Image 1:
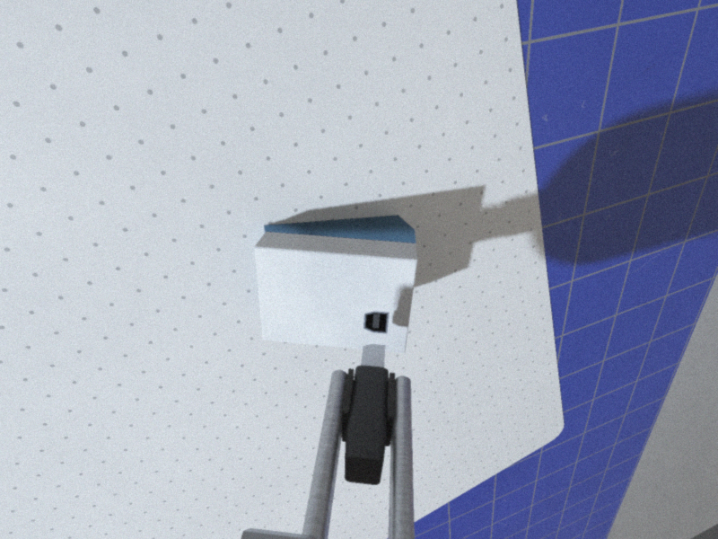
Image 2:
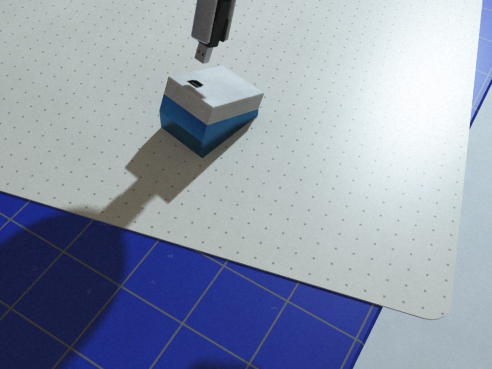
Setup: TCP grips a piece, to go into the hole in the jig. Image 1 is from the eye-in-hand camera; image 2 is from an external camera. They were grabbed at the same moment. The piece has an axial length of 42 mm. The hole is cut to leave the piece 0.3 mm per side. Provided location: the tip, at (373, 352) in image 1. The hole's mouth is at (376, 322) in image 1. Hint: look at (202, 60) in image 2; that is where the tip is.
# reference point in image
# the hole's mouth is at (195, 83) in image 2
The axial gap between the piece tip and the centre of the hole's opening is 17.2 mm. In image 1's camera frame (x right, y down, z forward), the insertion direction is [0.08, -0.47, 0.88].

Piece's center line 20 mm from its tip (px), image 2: (210, 32)
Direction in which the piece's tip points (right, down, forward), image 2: [-0.31, 0.78, 0.54]
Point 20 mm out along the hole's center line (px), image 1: (373, 358)
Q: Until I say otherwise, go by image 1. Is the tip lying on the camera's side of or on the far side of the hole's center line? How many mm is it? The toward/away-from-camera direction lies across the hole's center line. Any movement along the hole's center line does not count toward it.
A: 0.1 mm to the far side
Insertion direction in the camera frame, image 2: [-0.30, 0.78, 0.54]
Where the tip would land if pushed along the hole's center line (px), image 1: (376, 322)
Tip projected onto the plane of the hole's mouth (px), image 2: (195, 83)
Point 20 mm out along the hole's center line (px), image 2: (203, 56)
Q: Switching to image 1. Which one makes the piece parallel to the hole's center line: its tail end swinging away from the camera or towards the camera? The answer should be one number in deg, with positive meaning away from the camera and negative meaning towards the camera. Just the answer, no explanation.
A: 0
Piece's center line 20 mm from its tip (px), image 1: (369, 398)
